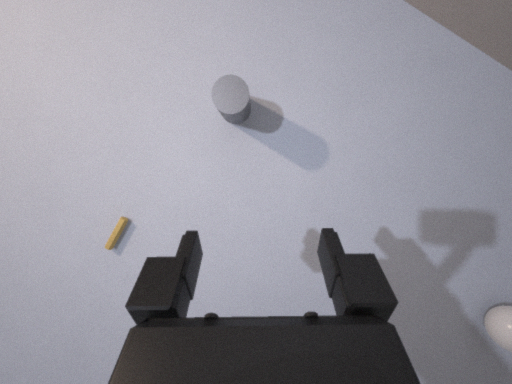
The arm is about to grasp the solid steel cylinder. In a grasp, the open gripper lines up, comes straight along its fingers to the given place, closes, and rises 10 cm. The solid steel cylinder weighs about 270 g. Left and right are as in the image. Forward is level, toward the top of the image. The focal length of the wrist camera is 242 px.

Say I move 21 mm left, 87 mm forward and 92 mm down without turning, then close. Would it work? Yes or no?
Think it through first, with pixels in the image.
Open fingertips: [199, 113] and [271, 112]
Their height above the table: 31 mm
Way in: clear.
The fingers overlap it by 16 mm from their tips.
Width at the pads: 29 mm
Once gripped, the pads press on it about 15° from head-on.
Weight: about 270 g
Center of mass: [233, 102]
The pads can hold that.
Answer: Yes

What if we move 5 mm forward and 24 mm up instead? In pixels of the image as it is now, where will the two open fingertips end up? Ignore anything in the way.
[187, 248] and [333, 245]

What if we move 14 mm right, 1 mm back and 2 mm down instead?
[227, 243] and [344, 241]

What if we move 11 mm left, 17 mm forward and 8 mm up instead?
[174, 213] and [302, 210]
